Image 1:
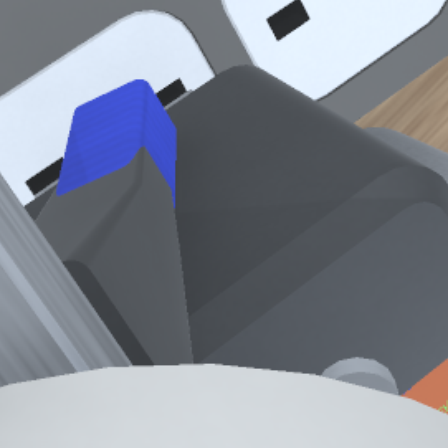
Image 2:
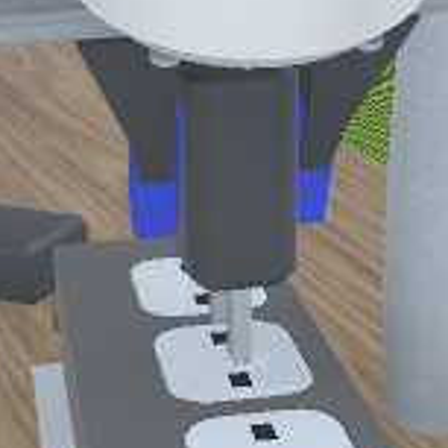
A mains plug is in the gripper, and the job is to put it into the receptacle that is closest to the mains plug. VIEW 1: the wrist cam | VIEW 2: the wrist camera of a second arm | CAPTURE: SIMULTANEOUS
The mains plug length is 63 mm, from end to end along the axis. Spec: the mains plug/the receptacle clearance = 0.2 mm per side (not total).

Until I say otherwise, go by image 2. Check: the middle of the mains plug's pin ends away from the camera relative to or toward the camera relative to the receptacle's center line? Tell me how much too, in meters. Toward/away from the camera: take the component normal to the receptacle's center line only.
0.000 m
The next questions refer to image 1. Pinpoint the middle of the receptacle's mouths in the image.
(110, 139)
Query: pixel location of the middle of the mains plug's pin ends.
(119, 150)
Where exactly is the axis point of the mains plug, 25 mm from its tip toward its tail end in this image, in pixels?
(173, 214)
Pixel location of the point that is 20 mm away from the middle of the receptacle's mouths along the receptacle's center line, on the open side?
(149, 186)
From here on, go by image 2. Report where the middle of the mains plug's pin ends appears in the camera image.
(229, 337)
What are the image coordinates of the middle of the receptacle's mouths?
(230, 358)
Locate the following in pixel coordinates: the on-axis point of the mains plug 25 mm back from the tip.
(227, 228)
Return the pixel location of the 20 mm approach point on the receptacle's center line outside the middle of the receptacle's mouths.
(228, 273)
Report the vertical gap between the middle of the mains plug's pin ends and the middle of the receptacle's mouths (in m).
0.005 m
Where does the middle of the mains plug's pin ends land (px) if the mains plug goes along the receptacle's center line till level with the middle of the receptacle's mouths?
(230, 358)
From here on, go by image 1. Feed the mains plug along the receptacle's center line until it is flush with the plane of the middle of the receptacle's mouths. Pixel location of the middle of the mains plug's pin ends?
(110, 139)
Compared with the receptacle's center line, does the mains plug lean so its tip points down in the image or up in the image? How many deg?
0°
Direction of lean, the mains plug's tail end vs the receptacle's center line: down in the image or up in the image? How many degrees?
0°
